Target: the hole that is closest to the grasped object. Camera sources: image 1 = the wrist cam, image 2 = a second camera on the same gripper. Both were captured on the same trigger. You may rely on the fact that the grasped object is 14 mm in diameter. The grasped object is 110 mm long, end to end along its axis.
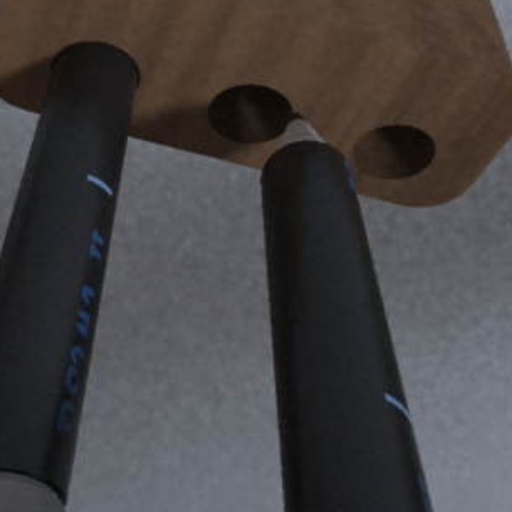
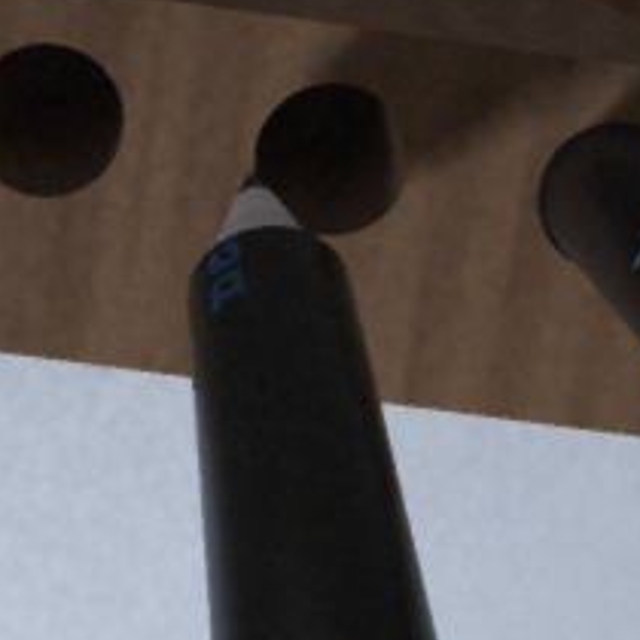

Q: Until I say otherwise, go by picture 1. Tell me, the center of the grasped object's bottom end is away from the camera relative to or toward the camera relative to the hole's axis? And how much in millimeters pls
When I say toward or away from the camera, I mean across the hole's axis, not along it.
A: toward, 0.1 mm
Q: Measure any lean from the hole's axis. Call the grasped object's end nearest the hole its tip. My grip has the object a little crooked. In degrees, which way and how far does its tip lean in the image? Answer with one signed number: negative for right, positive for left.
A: 3°
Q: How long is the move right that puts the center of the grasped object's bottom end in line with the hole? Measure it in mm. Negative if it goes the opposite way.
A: -7.9
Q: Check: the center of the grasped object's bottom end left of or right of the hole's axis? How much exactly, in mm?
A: right, 7.9 mm
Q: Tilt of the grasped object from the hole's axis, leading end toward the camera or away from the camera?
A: away
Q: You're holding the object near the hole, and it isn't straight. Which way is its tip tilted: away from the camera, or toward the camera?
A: away
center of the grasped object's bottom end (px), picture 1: [296, 115]
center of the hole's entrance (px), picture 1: [250, 114]
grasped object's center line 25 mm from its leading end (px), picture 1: [310, 209]
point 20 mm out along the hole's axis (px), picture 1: [248, 212]
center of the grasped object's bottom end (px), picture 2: [251, 181]
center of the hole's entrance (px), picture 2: [332, 159]
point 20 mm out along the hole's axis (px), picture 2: [362, 226]
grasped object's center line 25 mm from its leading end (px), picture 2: [277, 351]
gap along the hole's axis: 0.3 mm
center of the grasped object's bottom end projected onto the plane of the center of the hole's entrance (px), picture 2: [251, 180]
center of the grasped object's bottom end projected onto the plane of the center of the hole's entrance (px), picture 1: [296, 114]
